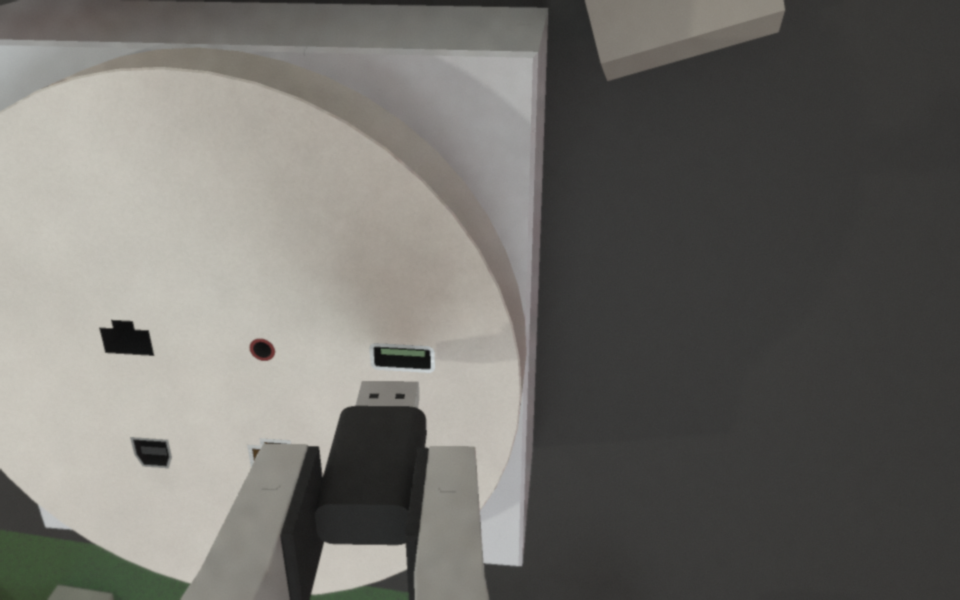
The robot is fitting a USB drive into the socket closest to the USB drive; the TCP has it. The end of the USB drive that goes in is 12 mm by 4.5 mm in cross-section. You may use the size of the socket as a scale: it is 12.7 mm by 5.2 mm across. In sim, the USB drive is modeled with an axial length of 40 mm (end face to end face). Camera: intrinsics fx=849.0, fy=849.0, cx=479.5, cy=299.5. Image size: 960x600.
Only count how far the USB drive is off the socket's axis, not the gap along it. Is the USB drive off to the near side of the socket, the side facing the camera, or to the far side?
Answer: far
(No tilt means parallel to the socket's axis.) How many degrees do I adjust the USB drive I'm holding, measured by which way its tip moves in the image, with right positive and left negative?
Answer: 5°
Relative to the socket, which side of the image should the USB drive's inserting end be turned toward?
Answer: Right
